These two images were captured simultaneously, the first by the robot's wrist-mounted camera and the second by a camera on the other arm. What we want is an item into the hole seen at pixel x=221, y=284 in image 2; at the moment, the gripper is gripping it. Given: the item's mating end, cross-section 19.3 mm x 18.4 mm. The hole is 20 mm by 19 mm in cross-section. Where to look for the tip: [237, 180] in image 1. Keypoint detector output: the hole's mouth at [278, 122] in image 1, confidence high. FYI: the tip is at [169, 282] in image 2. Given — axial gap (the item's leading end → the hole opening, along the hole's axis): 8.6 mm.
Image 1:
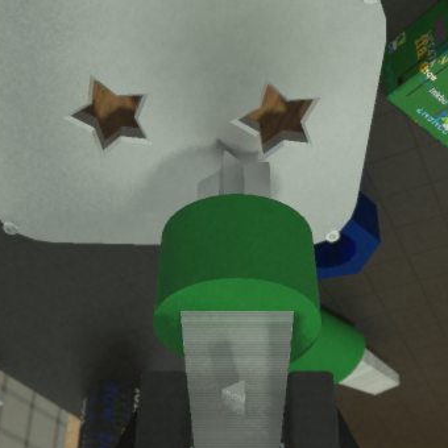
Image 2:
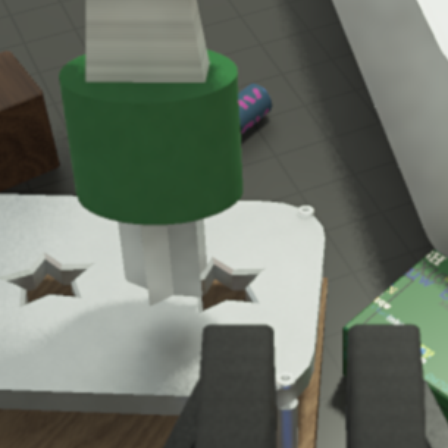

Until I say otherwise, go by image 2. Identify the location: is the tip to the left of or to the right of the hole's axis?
Left
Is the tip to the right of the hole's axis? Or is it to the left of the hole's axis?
Left
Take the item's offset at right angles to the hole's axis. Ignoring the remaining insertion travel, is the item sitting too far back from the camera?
No.
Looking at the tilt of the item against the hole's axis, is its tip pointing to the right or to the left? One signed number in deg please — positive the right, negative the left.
0
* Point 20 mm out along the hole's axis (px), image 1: [281, 168]
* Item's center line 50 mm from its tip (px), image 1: [237, 318]
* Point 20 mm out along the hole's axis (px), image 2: [217, 214]
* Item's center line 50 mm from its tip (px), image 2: [149, 82]
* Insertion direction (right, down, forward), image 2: [0.01, 0.79, 0.61]
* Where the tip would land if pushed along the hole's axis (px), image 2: [172, 312]
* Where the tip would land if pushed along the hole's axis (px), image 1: [237, 161]
